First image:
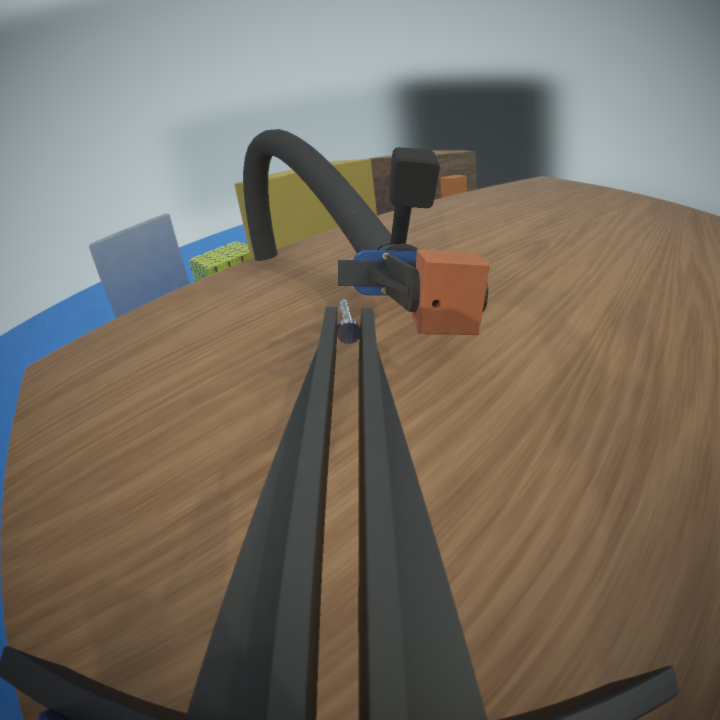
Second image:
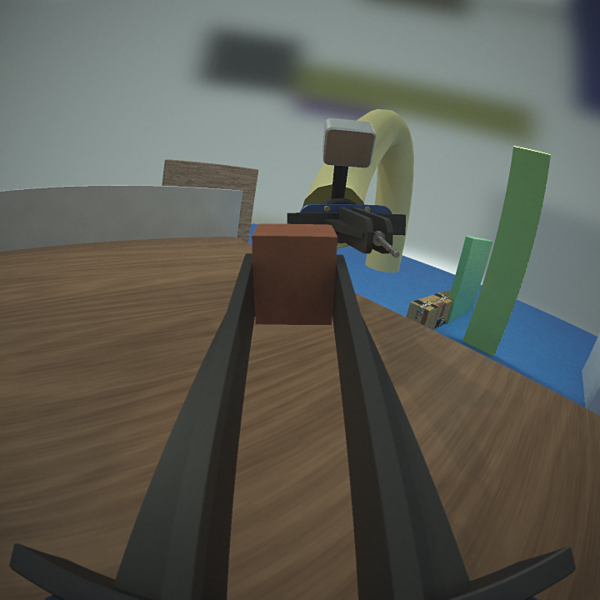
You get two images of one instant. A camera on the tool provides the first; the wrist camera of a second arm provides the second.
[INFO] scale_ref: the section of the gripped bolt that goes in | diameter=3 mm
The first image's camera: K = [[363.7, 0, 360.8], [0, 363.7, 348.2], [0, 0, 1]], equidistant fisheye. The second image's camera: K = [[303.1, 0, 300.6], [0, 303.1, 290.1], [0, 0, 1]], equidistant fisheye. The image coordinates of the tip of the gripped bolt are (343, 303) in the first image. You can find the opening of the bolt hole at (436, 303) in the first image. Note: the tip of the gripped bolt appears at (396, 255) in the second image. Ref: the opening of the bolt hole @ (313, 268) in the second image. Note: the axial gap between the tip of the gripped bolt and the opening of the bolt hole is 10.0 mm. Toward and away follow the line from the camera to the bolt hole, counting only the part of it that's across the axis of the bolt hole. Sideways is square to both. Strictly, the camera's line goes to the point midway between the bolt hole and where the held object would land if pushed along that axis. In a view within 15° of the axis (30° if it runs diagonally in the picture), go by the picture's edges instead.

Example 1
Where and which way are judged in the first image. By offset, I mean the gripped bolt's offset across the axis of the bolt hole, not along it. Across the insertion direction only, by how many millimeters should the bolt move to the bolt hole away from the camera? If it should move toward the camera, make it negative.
+14.6 mm

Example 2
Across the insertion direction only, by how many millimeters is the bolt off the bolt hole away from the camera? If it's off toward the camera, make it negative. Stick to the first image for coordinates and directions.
-14.6 mm
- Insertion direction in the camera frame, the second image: [0.02, 0.42, -0.91]

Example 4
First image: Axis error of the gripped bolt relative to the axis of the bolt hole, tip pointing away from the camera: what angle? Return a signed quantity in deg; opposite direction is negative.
0

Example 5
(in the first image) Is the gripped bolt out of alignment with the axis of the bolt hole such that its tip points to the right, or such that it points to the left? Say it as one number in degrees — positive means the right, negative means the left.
-4
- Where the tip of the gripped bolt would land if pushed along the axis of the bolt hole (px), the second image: (404, 262)
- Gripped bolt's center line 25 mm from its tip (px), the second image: (378, 238)
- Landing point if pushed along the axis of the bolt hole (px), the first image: (344, 293)
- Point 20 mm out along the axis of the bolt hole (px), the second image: (310, 253)
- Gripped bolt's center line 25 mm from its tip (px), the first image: (348, 331)
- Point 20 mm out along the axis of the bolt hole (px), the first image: (448, 324)

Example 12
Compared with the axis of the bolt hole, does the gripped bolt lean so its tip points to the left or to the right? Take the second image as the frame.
Right
